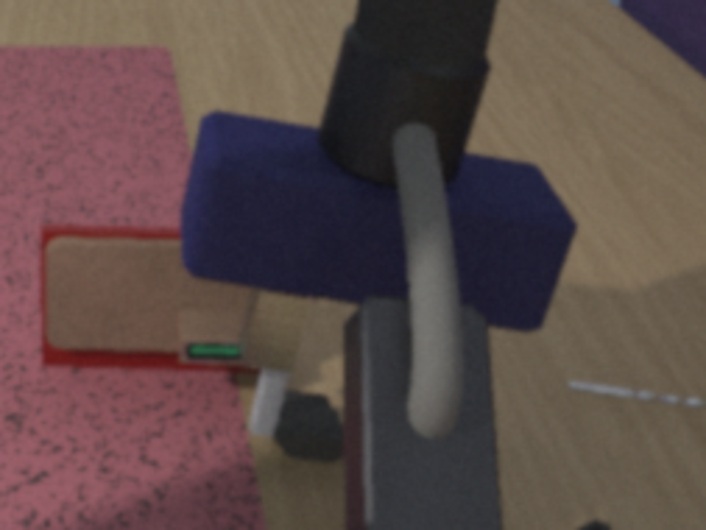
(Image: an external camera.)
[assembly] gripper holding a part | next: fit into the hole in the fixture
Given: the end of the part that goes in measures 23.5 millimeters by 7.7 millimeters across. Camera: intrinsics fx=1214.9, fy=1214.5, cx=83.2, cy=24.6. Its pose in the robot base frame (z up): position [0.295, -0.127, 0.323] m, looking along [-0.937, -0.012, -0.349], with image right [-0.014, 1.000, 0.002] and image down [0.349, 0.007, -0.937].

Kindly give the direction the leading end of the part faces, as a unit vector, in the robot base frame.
[-1.00, -0.02, 0.00]
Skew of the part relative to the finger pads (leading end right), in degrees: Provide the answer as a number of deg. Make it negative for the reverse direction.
-2
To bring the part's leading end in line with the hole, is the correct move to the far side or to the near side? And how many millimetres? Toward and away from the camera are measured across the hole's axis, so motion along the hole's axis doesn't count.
near side, 26 mm
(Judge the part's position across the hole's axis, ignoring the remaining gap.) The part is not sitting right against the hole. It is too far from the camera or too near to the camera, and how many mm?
Too far from the camera, by 26 mm.
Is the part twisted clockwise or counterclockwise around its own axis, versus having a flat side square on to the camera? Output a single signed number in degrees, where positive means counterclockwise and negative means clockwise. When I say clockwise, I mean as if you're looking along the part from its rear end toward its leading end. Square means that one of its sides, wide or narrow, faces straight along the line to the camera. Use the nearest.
-25
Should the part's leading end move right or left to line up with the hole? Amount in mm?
left, 31 mm
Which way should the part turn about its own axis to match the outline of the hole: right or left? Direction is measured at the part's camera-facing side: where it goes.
left
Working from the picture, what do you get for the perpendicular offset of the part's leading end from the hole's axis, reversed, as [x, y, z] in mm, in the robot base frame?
[-1.0, -35.4, 20.2]
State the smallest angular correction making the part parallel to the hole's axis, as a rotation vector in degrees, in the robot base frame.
[0, 0, -3]
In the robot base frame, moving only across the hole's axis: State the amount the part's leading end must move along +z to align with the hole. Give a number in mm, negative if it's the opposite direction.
+20
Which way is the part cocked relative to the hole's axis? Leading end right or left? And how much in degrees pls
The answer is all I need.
left, 3°
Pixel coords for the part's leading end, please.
x=300, y=398
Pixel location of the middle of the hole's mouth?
x=214, y=352
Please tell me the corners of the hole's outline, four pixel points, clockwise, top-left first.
x=185, y=342, x=245, y=344, x=244, y=361, x=184, y=359
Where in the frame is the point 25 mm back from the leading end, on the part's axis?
x=311, y=439
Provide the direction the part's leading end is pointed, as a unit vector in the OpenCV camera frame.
[0.00, -0.35, 0.94]
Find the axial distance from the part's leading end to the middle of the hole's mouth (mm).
2 mm
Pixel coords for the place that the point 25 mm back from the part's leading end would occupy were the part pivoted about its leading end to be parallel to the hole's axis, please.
x=308, y=439
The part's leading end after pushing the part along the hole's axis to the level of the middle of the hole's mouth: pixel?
x=299, y=396
